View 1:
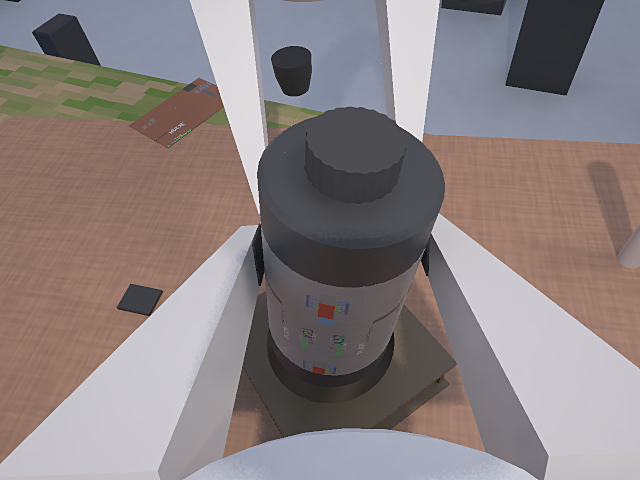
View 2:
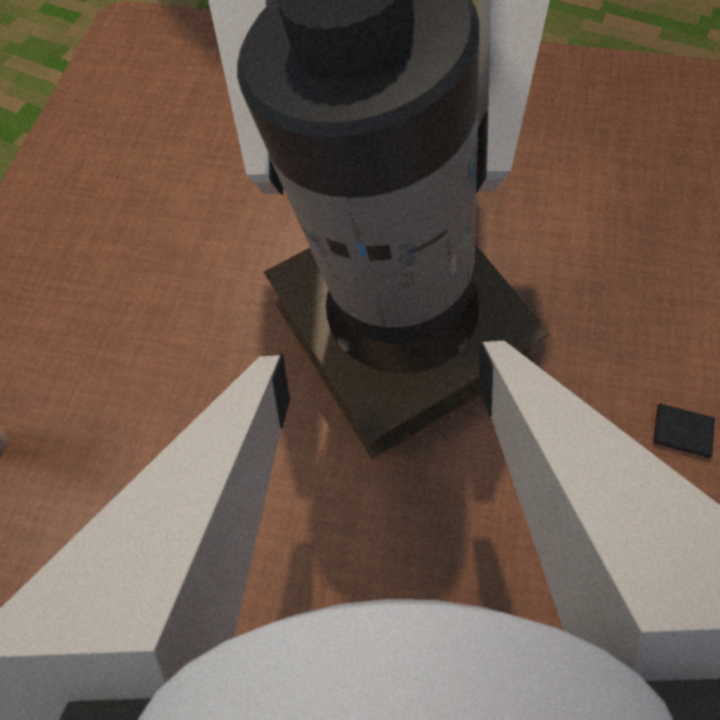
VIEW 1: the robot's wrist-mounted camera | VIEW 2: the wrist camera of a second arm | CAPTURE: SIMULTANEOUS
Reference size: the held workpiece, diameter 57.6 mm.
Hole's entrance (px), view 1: (330, 338)
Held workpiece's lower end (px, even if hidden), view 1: (328, 330)
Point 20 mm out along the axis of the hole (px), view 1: (327, 320)
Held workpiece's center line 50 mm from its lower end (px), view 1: (336, 274)
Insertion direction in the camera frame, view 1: [0.08, 0.61, 0.79]
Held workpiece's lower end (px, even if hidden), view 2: (402, 282)
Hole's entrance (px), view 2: (401, 303)
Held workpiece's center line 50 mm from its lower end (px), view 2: (386, 202)
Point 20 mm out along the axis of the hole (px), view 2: (403, 278)
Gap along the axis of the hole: 13.6 mm
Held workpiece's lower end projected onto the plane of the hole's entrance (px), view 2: (401, 298)
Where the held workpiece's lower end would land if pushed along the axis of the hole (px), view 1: (330, 342)

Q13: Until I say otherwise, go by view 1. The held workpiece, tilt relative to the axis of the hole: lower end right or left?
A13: Left

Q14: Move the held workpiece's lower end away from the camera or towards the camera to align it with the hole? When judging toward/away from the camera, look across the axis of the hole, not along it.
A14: Away

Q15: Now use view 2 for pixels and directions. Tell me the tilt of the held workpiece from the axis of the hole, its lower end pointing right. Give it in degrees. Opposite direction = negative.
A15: 7

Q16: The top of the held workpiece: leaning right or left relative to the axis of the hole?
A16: Left
